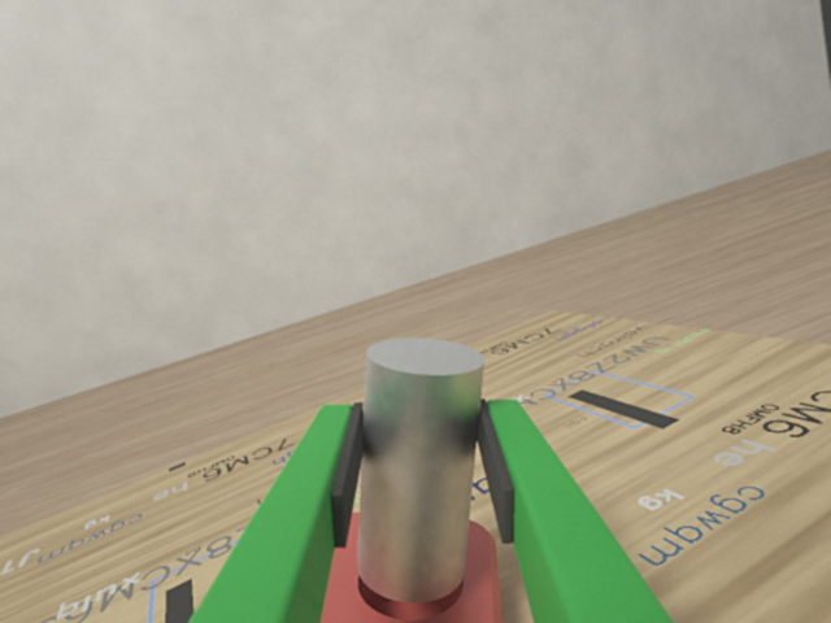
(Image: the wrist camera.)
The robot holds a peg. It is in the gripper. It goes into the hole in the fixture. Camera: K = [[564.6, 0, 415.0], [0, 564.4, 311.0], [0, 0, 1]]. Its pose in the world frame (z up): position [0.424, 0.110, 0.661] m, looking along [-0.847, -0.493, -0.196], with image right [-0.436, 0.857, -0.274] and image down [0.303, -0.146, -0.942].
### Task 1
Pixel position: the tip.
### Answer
(410, 563)
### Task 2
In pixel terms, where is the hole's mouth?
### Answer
(410, 580)
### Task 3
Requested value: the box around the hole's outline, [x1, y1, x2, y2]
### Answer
[357, 546, 463, 620]
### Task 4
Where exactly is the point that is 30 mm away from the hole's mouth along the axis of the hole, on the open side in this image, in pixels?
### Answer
(411, 466)
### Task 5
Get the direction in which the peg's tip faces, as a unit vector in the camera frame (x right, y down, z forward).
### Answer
[-0.06, 0.97, 0.23]
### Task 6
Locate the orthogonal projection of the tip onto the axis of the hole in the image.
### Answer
(410, 558)
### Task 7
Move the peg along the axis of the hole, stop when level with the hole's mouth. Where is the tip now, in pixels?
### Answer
(410, 584)
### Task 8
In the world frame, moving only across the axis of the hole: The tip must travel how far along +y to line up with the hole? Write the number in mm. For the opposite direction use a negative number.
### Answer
-1
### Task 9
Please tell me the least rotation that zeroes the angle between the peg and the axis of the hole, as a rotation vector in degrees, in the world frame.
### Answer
[3, 1, 0]
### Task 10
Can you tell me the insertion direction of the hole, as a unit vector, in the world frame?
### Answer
[0.10, -0.26, -0.96]
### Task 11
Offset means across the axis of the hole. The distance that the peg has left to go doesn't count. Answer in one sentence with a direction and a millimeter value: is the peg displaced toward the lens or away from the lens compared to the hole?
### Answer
It is displaced 2 mm toward the lens.
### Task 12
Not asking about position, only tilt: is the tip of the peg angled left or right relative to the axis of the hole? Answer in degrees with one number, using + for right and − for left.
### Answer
-3
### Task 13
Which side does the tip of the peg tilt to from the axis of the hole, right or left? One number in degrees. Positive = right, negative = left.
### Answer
-3
